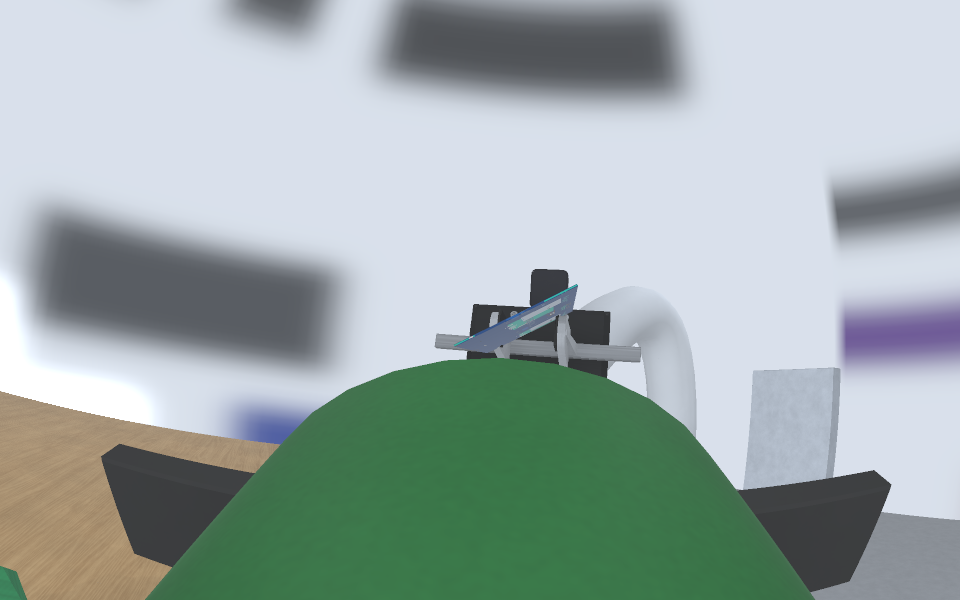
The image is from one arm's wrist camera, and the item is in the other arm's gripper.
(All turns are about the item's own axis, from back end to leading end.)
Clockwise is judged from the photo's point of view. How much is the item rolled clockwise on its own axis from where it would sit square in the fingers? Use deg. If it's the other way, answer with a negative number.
-30
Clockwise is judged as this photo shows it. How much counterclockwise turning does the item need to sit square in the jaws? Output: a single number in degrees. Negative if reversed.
-30
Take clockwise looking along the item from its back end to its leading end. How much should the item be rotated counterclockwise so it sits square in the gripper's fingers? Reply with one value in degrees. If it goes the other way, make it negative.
30
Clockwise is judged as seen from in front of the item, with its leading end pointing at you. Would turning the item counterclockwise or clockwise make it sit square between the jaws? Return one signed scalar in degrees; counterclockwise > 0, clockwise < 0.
-30
